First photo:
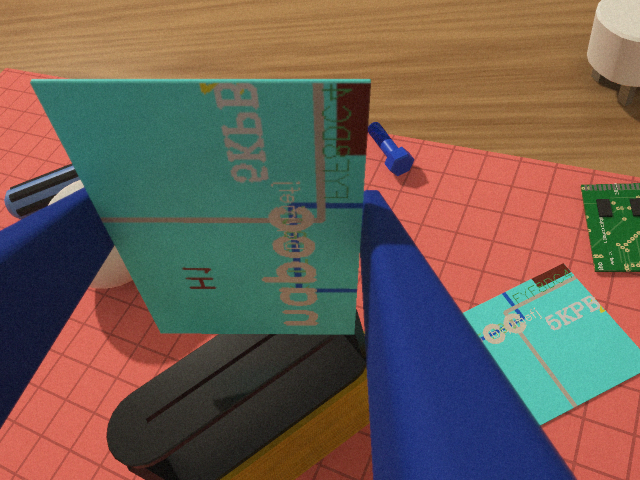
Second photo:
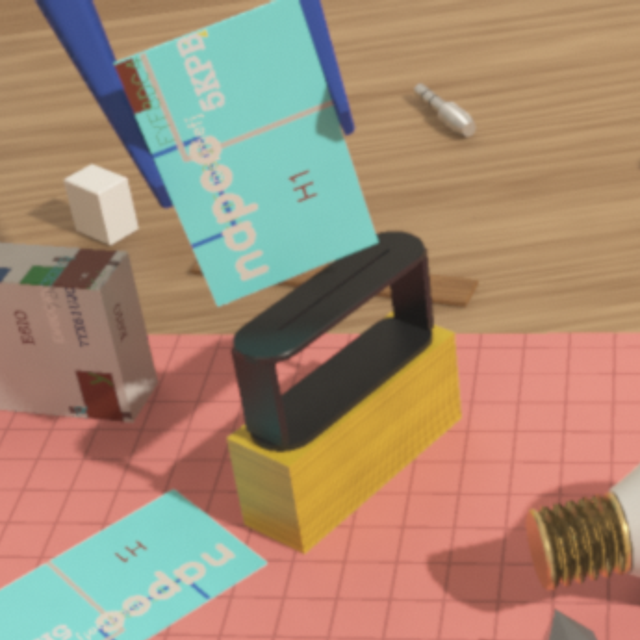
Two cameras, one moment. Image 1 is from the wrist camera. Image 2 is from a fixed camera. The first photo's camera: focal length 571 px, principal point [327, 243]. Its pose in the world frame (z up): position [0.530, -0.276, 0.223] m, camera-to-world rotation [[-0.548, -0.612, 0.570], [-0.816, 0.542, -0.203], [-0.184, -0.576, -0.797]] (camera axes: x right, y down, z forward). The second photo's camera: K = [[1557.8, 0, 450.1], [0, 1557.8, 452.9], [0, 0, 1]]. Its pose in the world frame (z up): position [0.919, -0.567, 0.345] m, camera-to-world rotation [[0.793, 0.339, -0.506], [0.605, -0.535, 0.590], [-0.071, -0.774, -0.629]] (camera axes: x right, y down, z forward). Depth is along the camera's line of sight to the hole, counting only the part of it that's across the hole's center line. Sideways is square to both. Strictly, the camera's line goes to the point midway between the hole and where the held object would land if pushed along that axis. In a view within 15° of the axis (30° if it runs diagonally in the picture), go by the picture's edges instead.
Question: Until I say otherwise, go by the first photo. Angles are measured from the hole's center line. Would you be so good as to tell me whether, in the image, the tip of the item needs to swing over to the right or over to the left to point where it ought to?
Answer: It needs to swing 8° over to the right.
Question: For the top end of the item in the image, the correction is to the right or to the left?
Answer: left
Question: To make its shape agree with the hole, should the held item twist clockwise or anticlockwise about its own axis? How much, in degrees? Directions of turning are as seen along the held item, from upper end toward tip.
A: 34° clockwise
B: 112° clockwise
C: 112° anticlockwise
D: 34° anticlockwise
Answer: D
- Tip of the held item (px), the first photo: [257, 332]
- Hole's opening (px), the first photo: [228, 365]
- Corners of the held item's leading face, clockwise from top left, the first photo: [166, 331], [349, 331], [349, 334], [165, 333]
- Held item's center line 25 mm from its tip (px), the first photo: [246, 285]
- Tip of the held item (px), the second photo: [298, 274]
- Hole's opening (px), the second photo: [335, 288]
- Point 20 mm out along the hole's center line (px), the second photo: [328, 234]
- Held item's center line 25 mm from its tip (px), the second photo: [273, 208]
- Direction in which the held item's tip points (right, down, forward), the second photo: [0.23, 0.71, 0.66]
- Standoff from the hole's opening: 11 mm
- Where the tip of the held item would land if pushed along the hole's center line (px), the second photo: [302, 303]
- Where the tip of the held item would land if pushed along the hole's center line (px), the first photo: [268, 349]
